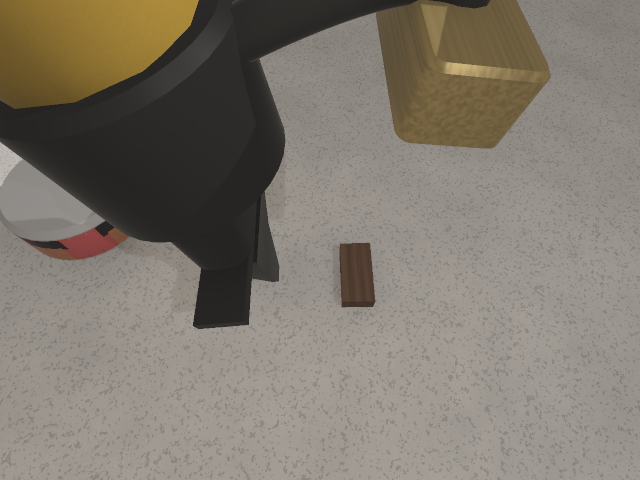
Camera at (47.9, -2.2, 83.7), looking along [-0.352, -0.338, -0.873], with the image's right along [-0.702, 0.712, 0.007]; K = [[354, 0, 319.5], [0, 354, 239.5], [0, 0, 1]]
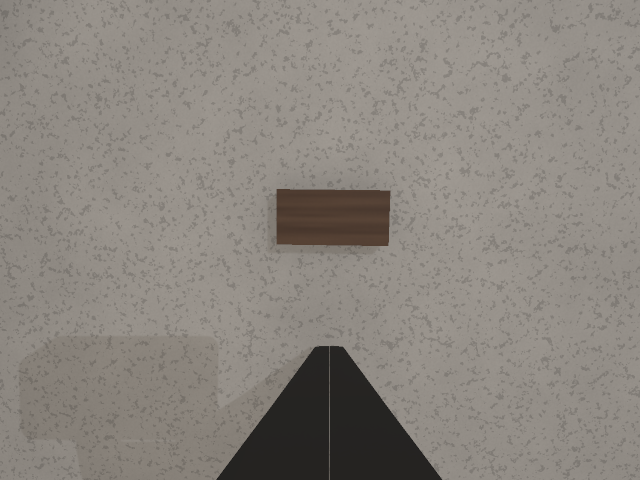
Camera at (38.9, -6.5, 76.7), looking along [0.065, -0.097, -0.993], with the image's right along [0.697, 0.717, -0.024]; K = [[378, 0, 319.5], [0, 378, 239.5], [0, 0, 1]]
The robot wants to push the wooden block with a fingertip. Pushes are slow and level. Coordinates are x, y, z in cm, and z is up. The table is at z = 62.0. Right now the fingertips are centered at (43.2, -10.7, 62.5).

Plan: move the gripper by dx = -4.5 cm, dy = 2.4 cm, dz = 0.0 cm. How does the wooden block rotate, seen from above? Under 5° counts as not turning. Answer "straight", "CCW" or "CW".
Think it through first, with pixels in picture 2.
The push goes from (329, 349) to (292, 225).
In picture 2, it goes mostly up.
The center of mass is at (332, 216).
The push's line passes left of the center of mass.
Pushing up, left of the center of mass, turns it clockwise.
Answer: CW

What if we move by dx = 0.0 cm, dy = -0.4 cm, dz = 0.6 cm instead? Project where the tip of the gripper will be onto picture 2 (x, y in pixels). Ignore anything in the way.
(321, 363)

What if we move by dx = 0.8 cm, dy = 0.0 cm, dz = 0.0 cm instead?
(342, 362)

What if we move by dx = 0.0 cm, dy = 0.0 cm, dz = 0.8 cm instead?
(329, 358)
